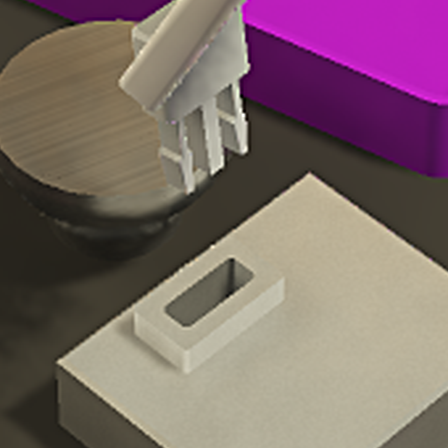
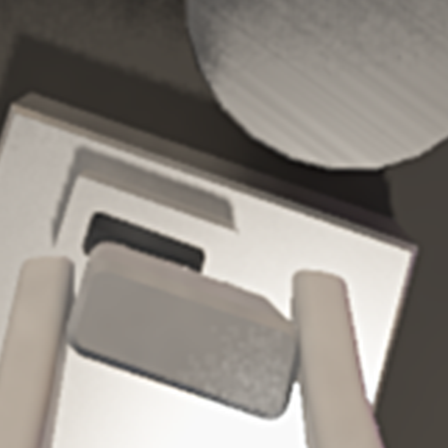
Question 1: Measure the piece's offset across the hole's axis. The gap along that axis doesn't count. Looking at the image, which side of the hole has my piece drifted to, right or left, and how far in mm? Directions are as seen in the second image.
Right, 5.2 mm
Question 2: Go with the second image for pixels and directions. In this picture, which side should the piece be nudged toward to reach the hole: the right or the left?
It should be nudged toward the left.
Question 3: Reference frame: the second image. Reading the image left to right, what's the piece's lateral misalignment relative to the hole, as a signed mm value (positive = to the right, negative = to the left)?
+5.2 mm
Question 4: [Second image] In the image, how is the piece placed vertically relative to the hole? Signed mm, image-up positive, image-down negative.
+3.0 mm
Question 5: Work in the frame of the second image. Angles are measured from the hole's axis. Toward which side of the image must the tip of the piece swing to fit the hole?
Right
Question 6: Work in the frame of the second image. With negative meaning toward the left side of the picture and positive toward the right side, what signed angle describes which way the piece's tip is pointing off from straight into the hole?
-4.1°
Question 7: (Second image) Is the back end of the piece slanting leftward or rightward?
It slants rightward.
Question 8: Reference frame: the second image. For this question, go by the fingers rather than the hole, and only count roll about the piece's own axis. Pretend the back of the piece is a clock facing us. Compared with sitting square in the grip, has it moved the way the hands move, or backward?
It has moved the way the hands move, 14.9°.
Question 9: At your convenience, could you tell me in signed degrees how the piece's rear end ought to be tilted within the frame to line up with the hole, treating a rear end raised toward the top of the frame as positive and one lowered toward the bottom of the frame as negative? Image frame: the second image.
-8.8°
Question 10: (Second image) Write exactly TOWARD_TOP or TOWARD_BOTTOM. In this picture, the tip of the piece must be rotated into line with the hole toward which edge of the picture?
TOWARD_TOP
